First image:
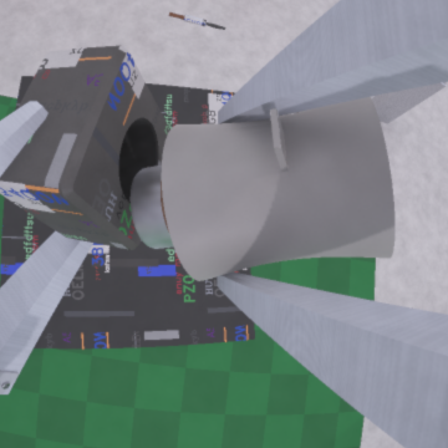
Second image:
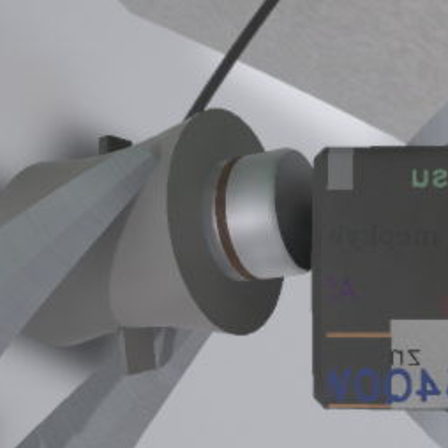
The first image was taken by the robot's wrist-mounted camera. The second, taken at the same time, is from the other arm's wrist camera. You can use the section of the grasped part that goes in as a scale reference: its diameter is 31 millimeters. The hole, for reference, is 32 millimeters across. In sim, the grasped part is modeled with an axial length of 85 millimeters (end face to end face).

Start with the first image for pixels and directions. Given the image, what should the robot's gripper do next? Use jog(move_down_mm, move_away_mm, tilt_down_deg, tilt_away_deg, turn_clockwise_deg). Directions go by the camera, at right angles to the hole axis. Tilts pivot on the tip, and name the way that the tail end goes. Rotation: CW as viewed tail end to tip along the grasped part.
jog(-17.6, -1.9, 14, 0, 0)
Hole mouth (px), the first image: (140, 161)
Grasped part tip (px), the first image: (148, 208)
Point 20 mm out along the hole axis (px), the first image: (189, 165)
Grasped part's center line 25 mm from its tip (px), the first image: (210, 199)
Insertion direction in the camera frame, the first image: [-0.97, -0.11, 0.22]
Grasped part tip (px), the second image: (302, 209)
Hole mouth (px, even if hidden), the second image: (330, 249)
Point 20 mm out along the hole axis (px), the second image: (257, 249)
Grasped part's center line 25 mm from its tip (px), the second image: (215, 224)
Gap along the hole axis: 5 mm
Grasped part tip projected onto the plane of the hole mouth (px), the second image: (321, 209)
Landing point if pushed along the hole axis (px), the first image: (137, 207)
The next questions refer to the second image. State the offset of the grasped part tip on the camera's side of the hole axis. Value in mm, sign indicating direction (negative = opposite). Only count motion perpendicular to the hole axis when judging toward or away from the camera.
+15
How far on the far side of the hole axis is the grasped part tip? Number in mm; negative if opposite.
-15
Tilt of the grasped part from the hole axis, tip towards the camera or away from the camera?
Towards
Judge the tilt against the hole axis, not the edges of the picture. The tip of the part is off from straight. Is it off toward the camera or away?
toward
